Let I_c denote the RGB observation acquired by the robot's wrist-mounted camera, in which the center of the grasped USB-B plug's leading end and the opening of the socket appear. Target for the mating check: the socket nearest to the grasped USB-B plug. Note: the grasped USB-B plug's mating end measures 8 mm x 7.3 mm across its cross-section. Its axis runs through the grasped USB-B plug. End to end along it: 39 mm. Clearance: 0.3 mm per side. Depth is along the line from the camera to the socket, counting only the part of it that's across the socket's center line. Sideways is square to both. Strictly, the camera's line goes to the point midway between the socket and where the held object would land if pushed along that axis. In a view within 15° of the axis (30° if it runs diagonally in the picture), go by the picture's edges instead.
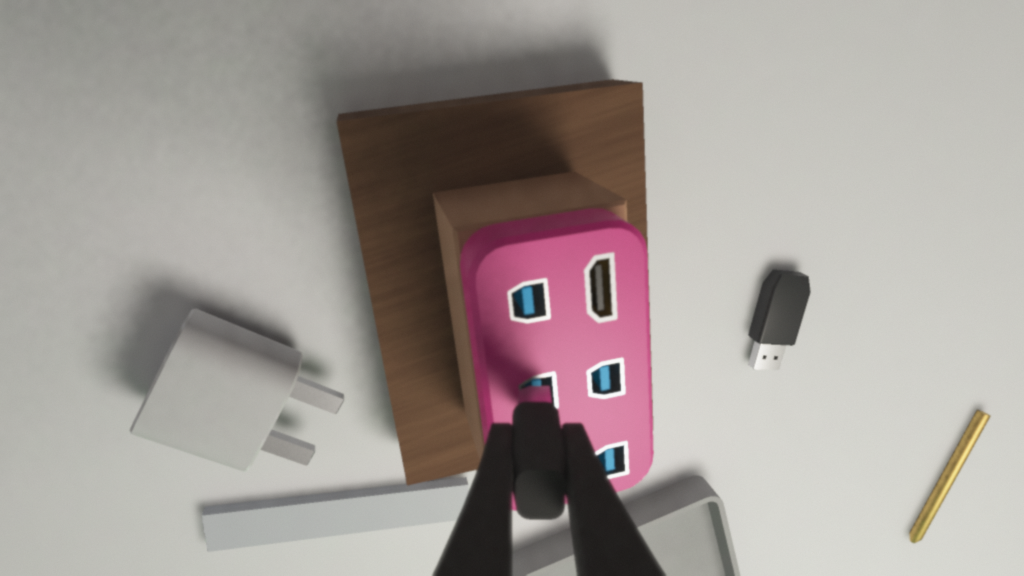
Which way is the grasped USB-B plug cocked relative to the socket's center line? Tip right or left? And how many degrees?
right, 10 degrees
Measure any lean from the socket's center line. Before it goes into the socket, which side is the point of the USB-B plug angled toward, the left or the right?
It's angled toward the right.
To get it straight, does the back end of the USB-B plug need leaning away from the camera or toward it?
Away from the camera
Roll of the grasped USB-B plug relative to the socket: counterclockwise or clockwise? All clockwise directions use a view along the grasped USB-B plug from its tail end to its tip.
clockwise
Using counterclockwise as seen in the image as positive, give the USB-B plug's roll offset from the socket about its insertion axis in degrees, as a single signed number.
-6
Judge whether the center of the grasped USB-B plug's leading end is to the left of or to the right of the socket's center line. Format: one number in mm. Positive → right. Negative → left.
-1.7
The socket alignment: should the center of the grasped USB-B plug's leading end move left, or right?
right
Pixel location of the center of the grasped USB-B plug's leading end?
(533, 400)
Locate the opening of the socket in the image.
(538, 393)
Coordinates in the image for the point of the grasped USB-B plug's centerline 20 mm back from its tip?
(536, 442)
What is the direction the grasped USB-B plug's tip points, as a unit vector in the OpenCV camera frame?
[0.00, -0.28, 0.96]
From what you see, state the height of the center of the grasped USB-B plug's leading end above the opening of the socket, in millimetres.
2.4 mm
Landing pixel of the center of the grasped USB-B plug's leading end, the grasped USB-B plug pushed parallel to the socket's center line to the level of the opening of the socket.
(531, 395)
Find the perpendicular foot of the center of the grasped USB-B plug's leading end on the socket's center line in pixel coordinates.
(540, 398)
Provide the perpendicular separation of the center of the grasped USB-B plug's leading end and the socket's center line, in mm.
1.8 mm
